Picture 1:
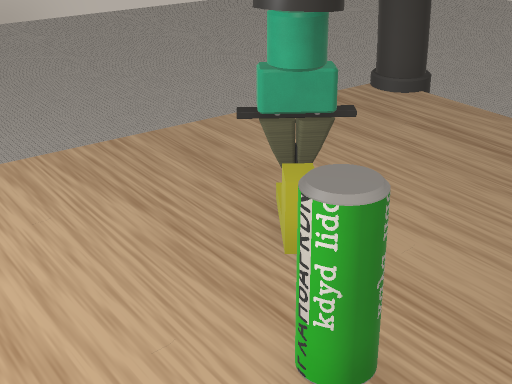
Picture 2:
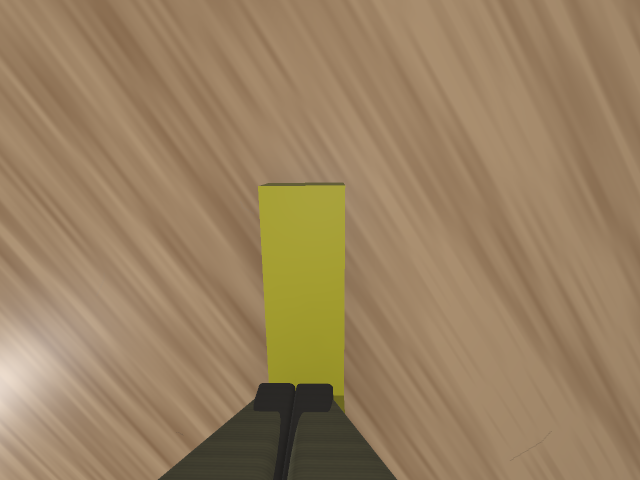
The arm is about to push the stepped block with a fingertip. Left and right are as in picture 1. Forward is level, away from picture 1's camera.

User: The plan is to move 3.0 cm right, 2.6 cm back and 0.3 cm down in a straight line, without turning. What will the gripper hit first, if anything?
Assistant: The stepped block
